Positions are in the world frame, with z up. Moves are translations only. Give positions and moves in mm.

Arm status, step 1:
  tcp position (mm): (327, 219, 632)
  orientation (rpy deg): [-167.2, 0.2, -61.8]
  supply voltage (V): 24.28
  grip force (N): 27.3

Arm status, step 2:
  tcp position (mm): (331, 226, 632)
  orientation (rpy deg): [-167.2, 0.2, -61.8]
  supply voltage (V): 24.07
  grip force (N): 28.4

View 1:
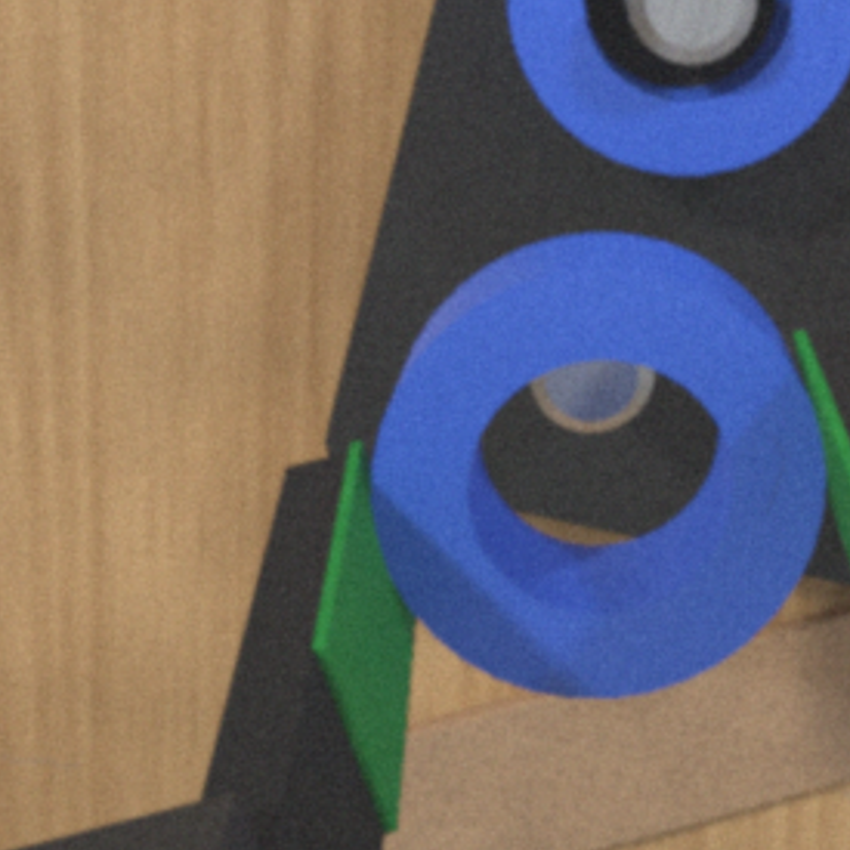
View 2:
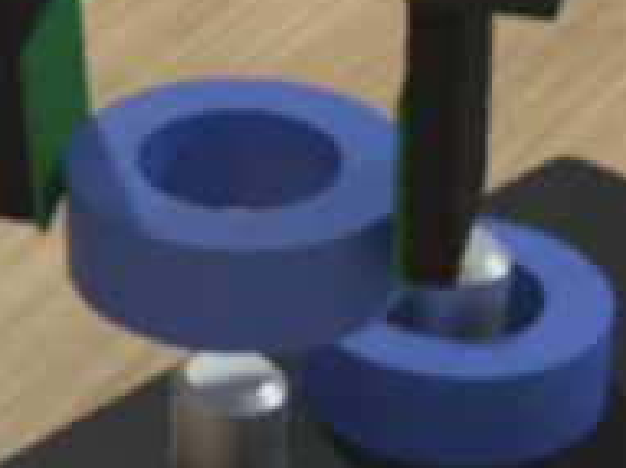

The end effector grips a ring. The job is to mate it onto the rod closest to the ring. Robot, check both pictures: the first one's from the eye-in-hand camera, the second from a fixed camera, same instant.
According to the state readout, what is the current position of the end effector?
(331, 226, 632)

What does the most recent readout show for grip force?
28.4 N

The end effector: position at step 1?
(327, 219, 632)
